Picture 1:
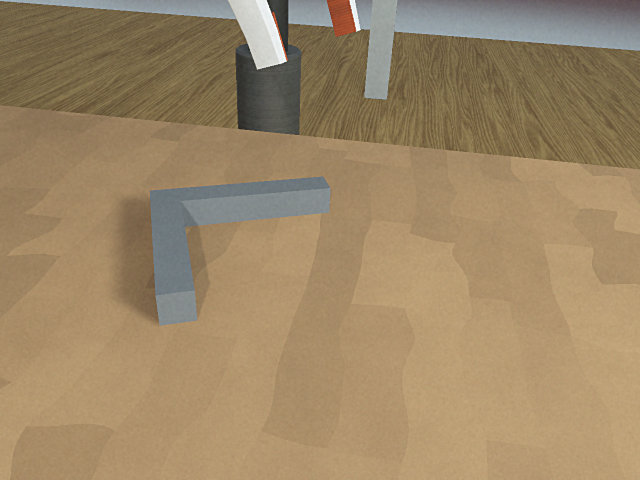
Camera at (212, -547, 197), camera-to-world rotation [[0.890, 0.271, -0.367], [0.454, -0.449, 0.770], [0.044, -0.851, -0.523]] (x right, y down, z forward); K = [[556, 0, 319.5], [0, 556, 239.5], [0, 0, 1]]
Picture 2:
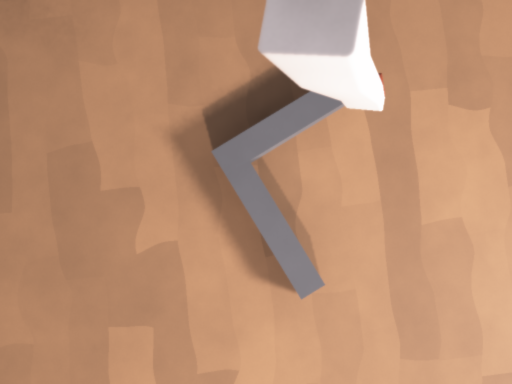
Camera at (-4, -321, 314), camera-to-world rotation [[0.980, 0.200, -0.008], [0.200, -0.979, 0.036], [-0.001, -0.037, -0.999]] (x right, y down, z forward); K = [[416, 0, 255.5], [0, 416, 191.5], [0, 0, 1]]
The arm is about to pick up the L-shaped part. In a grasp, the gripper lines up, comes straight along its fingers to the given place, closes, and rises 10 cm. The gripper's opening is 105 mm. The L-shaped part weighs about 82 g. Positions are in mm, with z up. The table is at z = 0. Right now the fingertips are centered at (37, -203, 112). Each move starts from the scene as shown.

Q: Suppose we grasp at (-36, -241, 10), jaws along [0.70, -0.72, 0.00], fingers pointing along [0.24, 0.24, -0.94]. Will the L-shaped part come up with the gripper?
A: Yes.

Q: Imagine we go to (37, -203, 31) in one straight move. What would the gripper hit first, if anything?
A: Nothing

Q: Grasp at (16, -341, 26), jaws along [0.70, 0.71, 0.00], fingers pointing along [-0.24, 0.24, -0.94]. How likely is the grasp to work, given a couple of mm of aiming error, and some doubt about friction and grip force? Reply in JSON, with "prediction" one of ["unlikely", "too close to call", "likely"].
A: {"prediction": "unlikely"}

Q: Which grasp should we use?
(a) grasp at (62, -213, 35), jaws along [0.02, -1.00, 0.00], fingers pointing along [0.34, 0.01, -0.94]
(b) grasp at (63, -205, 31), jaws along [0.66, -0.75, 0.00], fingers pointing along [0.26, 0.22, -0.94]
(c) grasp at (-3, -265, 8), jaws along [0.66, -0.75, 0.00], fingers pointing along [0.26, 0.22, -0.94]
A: (c)

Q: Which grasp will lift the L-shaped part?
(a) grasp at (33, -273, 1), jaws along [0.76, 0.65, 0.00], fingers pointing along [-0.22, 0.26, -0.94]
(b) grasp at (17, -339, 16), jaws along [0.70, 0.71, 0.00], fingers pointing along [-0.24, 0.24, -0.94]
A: (b)
